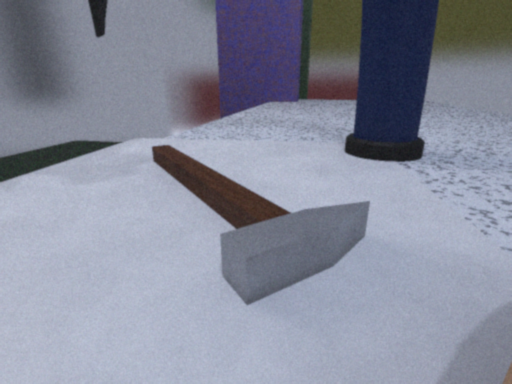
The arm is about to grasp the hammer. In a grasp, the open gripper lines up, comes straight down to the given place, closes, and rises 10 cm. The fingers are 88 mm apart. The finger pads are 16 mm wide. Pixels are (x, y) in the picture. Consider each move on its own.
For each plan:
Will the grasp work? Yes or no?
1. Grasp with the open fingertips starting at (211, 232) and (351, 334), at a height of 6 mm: Yes
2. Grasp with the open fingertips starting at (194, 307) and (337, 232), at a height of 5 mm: No
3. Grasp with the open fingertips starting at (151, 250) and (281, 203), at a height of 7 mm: Yes
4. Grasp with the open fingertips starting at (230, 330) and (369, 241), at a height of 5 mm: No
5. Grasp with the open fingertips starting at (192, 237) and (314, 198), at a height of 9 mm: Yes
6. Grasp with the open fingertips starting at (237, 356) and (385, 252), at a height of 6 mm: No
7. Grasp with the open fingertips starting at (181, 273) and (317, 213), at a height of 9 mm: Yes
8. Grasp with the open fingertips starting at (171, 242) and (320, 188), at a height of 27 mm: No
